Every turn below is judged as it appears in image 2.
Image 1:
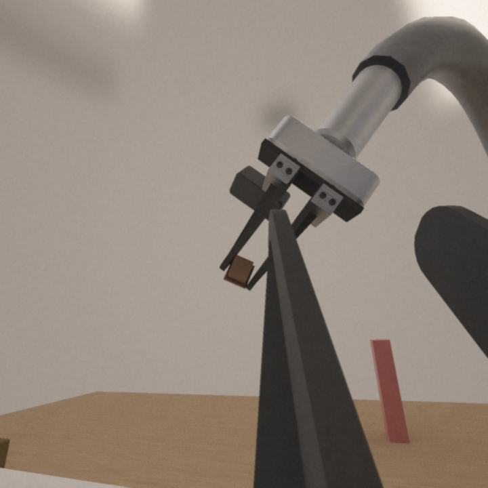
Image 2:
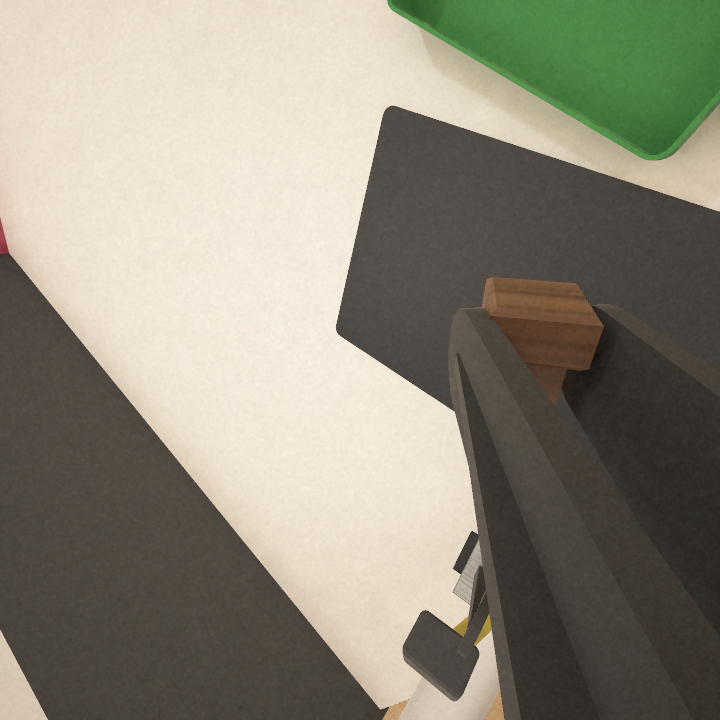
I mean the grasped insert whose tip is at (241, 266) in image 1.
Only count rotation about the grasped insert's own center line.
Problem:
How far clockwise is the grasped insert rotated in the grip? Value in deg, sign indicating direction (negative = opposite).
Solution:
13
